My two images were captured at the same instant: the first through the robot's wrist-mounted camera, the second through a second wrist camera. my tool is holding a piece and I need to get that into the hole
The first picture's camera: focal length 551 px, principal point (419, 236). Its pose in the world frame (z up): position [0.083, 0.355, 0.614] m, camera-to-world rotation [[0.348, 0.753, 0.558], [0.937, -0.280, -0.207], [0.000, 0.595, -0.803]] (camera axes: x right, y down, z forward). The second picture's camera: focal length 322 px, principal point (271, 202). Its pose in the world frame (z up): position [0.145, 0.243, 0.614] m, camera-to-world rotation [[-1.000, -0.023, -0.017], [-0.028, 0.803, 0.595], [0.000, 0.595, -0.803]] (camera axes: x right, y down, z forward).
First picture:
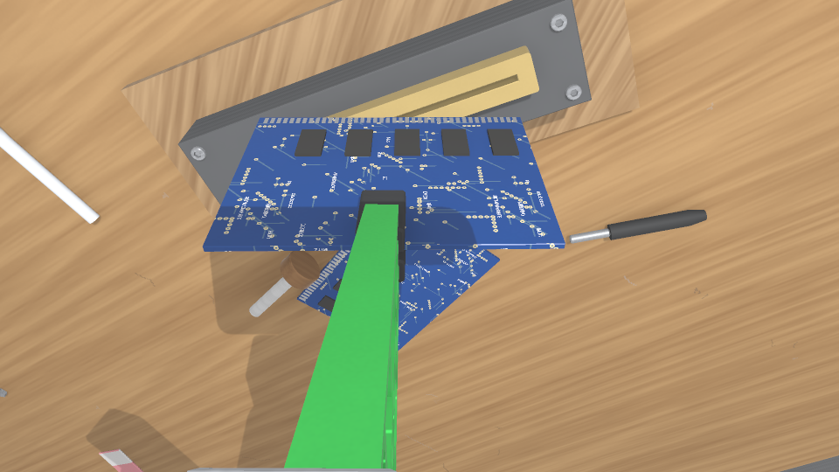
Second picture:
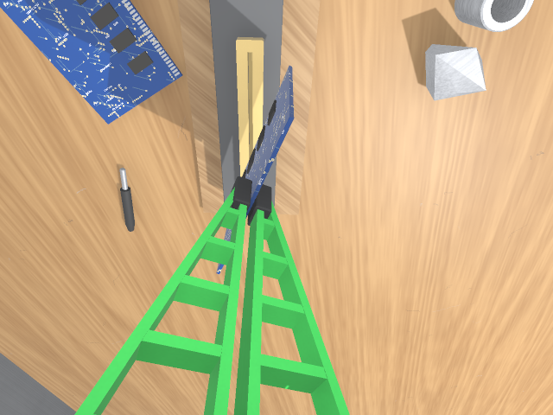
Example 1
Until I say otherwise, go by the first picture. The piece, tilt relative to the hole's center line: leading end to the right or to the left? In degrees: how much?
Left, 1.4°

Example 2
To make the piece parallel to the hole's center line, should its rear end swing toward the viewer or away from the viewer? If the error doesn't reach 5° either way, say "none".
none

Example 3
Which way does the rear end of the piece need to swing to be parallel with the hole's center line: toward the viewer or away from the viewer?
Toward

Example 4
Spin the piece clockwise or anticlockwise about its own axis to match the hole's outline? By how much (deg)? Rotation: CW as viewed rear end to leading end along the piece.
Anticlockwise, 20.8°

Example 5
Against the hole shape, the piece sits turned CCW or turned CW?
CW

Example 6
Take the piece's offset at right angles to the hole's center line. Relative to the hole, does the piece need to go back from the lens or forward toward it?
Back from the lens, 4.8 mm.

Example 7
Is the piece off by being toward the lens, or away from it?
Toward the lens, 4.8 mm.
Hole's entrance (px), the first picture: (398, 119)
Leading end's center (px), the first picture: (390, 119)
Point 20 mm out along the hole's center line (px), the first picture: (396, 146)
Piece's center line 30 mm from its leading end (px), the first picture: (388, 169)
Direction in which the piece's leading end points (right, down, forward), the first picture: [-0.02, -0.62, 0.78]
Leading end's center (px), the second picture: (259, 138)
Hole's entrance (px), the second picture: (250, 130)
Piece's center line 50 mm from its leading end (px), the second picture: (251, 190)
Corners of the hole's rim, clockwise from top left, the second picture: (247, 55), (252, 55), (252, 188), (249, 187)
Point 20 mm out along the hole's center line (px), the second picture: (248, 146)
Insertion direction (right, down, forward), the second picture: [0.00, -0.60, 0.80]
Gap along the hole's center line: 0.0111 m
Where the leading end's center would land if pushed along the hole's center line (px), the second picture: (260, 130)
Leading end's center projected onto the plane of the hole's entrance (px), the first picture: (392, 105)
